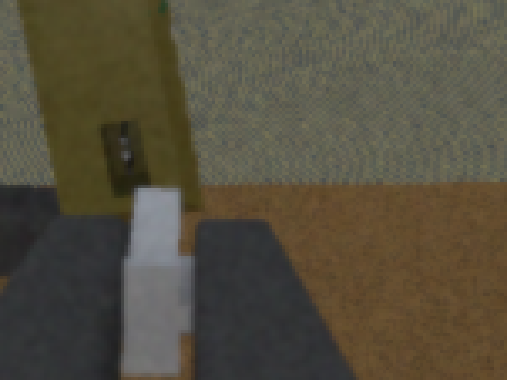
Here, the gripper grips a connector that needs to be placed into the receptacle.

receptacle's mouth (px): (125, 159)
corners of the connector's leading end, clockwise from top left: (137, 187), (179, 188), (178, 268), (136, 267)
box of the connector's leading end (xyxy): [136, 187, 179, 268]
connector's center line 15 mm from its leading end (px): (154, 278)
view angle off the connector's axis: 18.8°
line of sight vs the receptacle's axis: 15.1°
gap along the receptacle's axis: 20 mm
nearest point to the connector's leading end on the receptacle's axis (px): (120, 207)
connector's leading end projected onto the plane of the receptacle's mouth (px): (158, 178)
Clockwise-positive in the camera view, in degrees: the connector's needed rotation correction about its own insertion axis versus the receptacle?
-11.1°
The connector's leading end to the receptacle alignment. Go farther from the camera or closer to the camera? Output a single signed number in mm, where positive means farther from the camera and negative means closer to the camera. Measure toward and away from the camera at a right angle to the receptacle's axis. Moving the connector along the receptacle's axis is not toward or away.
-2
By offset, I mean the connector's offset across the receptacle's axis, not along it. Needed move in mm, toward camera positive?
2 mm
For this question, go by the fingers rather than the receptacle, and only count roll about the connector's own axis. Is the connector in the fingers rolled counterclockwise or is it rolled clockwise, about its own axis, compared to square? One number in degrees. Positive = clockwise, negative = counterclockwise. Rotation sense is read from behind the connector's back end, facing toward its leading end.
0.0
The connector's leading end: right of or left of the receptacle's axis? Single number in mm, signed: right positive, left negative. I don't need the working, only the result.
4
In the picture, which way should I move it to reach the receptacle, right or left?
left
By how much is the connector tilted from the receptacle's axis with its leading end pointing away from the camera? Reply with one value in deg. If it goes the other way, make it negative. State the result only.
-0.9
